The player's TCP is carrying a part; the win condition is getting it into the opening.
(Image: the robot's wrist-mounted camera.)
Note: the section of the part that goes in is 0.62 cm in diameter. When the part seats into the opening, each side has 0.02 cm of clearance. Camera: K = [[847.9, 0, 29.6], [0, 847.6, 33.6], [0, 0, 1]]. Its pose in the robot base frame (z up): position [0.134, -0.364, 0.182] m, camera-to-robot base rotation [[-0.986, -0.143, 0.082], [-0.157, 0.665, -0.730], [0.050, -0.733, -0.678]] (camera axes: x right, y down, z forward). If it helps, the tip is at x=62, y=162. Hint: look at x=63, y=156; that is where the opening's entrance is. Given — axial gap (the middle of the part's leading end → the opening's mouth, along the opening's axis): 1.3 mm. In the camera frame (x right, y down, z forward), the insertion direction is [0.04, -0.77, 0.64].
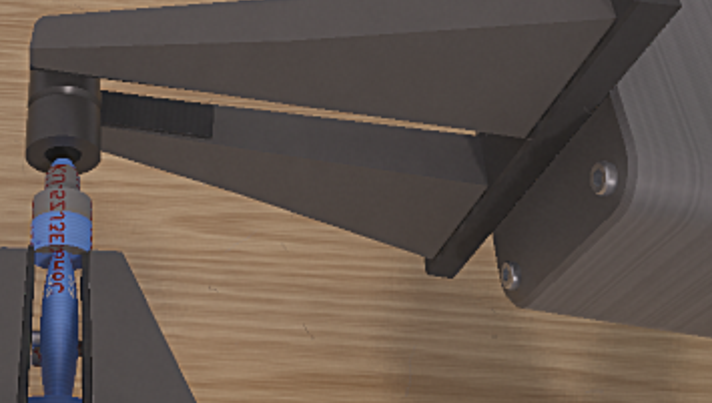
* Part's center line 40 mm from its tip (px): x=58, y=399
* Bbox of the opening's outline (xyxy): [44, 146, 81, 166]
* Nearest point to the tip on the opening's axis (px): x=62, y=162
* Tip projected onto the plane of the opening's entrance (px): x=63, y=156
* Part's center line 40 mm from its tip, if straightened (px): x=58, y=399
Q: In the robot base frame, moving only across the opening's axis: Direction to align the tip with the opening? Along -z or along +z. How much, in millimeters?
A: 0.0 mm
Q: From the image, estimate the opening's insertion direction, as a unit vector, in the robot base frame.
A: [0.12, -0.98, 0.13]
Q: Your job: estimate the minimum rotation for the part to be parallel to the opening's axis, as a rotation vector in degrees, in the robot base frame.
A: [0, 0, 0]
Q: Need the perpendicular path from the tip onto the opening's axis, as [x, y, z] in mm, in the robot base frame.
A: [0.0, 0.0, 0.0]
